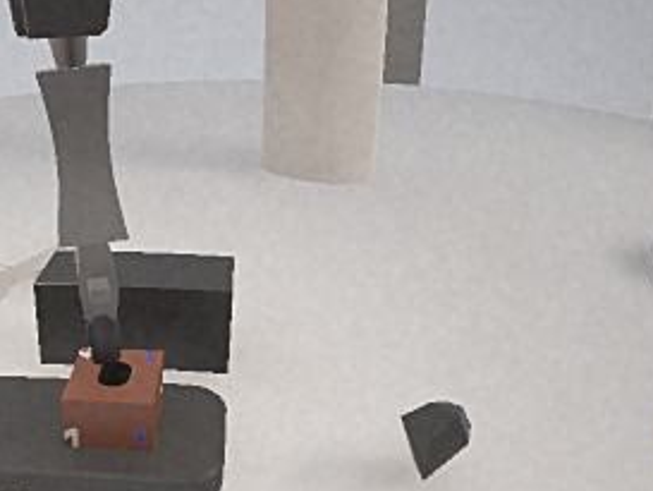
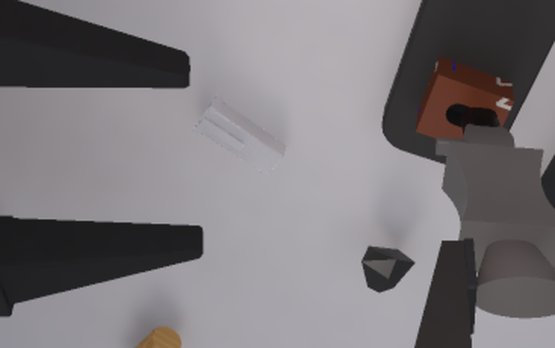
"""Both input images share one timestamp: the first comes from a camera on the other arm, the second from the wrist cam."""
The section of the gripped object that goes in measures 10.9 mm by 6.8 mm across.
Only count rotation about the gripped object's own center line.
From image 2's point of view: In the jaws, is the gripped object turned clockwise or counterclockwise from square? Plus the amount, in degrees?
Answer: Clockwise, 7°
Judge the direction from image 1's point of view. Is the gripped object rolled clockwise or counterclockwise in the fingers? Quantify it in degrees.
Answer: Clockwise, 7°
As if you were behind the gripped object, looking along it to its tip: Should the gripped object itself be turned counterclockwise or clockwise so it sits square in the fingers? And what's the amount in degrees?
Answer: Counterclockwise, 7°
